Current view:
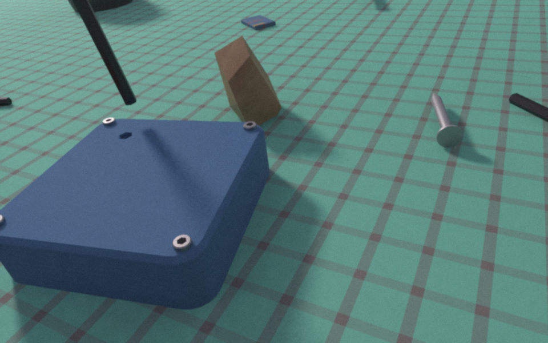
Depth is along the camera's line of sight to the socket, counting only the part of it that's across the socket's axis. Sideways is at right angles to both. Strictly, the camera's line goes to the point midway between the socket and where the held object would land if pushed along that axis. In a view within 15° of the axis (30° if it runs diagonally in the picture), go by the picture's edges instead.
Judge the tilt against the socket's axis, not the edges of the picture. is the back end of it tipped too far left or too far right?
left

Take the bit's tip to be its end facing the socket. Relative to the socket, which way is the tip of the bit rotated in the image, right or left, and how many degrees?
Right, 7.5 degrees

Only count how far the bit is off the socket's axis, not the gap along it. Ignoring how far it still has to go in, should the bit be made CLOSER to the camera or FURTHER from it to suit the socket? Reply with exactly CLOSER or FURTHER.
CLOSER

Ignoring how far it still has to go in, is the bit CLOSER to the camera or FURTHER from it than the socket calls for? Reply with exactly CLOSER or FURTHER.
FURTHER

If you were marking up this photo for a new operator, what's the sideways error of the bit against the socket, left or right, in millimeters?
Right, 6 mm
